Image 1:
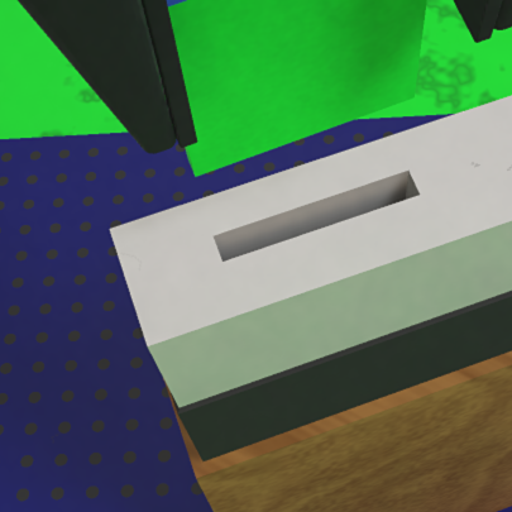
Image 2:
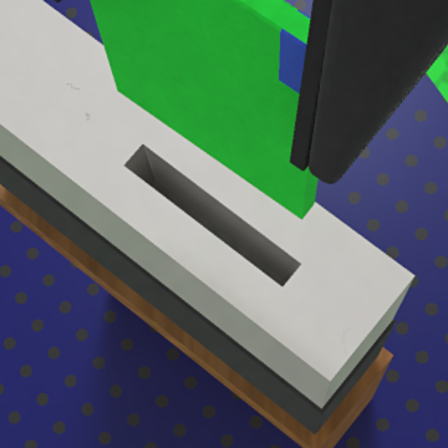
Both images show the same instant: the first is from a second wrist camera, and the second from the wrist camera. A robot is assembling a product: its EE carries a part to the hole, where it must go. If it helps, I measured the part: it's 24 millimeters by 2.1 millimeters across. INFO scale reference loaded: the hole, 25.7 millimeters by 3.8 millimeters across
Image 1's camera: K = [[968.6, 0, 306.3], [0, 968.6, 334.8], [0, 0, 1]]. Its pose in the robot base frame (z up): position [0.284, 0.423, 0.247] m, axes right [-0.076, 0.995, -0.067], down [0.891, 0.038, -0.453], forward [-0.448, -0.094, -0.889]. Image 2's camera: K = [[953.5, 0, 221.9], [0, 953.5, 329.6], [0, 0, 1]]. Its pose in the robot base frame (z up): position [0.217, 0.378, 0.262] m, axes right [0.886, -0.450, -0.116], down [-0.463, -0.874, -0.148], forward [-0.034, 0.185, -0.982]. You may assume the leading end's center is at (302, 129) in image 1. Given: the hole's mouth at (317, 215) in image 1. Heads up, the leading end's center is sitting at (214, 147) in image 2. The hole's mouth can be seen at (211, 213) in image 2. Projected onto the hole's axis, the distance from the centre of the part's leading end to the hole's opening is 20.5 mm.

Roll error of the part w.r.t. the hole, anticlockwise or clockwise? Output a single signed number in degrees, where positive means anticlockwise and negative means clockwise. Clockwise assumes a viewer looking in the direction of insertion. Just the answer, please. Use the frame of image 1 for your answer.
2
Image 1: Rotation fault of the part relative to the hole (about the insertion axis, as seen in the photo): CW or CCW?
CCW
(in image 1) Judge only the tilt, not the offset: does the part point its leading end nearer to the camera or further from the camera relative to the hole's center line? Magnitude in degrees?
1 deg further
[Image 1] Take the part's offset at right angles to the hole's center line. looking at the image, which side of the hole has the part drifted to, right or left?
left
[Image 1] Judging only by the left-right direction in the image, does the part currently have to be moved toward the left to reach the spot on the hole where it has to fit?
No
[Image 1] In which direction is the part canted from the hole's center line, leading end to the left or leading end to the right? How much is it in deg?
0 deg
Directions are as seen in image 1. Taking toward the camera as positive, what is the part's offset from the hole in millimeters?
1.4 mm
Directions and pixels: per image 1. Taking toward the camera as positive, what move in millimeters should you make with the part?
-1.4 mm
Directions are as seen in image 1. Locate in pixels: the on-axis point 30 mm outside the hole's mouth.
(308, 58)
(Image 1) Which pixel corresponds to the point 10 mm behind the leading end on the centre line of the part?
(299, 70)
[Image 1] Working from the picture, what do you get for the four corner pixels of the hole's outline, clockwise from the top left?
(212, 236), (408, 170), (420, 194), (222, 261)
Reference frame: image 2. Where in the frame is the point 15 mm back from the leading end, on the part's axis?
(205, 75)
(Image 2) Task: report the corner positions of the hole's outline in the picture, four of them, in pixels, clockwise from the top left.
(142, 143), (301, 263), (282, 287), (123, 165)
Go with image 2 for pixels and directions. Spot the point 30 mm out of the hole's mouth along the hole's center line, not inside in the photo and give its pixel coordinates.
(188, 105)
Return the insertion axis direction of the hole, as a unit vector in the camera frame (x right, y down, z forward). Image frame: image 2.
[0.06, 0.22, 0.97]
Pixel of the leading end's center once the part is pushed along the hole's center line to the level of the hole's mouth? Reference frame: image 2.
(224, 214)
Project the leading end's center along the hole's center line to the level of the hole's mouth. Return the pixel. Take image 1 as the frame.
(309, 225)
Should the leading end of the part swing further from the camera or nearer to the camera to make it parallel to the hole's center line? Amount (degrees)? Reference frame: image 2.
1 deg further
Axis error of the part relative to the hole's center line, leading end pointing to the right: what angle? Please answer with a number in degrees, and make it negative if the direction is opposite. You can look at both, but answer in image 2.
-1
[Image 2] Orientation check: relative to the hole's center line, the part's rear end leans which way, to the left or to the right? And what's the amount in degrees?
1 deg right
